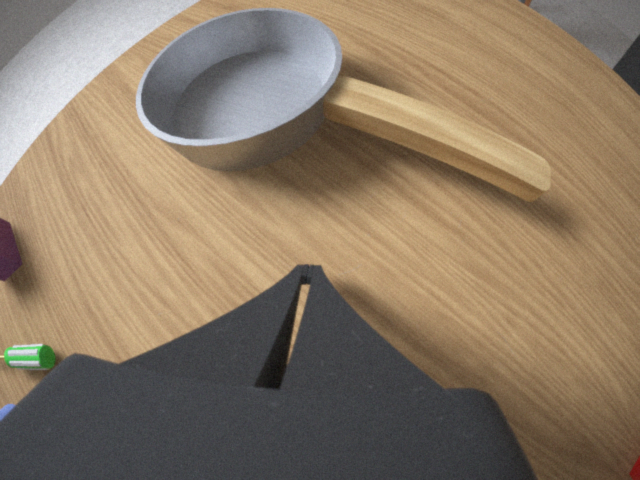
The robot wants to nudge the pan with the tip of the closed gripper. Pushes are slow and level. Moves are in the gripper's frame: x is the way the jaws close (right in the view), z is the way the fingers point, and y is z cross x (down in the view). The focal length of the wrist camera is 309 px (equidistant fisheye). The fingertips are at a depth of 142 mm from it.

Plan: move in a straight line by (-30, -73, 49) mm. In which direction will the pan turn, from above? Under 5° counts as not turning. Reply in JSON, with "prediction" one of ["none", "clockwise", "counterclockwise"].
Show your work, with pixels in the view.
The push goes from (309, 268) to (265, 118).
In the view, it goes mostly up.
The center of mass is at (257, 91).
The push's line passes through the center of mass.
Pushing up, through the center of mass, slides it with almost no turn.
Answer: {"prediction": "none"}

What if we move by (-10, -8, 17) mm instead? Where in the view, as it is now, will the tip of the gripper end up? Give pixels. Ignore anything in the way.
(291, 240)

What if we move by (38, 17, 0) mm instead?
(388, 302)
